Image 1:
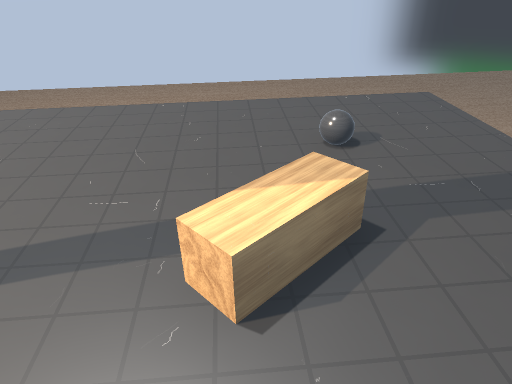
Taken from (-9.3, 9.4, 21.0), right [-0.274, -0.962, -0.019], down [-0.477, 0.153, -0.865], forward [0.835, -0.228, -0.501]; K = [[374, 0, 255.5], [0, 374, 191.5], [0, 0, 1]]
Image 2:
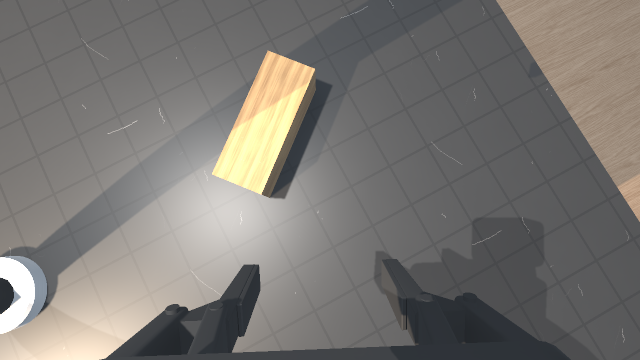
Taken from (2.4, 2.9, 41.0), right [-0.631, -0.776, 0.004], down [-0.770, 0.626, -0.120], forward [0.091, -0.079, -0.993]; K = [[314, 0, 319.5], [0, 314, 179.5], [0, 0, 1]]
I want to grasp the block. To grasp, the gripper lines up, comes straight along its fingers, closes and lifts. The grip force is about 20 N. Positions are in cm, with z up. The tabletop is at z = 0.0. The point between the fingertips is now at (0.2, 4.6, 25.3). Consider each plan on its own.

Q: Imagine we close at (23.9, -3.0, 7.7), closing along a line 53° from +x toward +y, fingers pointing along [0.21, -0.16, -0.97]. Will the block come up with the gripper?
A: No

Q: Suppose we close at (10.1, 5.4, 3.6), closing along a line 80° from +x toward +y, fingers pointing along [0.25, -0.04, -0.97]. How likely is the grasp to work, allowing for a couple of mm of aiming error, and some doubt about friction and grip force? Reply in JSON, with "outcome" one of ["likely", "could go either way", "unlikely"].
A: {"outcome": "unlikely"}

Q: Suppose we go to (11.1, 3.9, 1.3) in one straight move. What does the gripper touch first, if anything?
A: The block
